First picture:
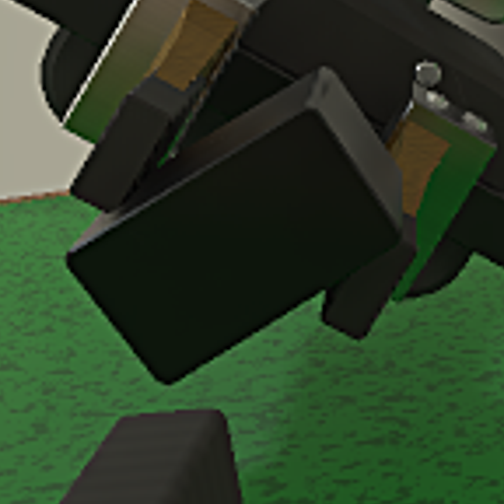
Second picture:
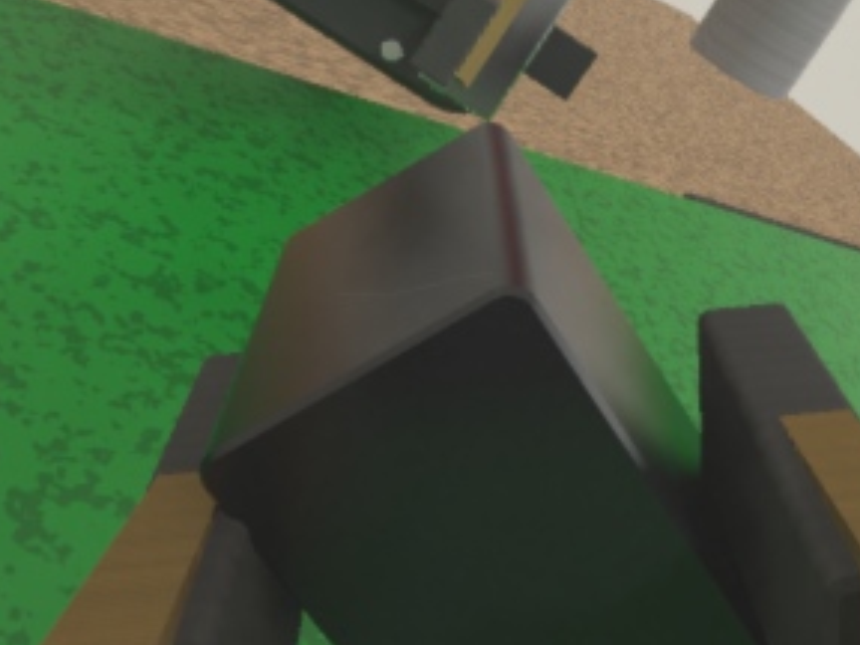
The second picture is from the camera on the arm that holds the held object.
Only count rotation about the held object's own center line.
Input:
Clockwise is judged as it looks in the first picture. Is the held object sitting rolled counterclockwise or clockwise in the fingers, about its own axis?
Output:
Clockwise
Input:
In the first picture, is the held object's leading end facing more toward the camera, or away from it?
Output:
Toward
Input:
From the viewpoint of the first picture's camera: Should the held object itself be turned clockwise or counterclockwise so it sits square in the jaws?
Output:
Counterclockwise
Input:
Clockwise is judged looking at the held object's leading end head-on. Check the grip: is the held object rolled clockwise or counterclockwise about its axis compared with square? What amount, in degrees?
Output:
27° clockwise
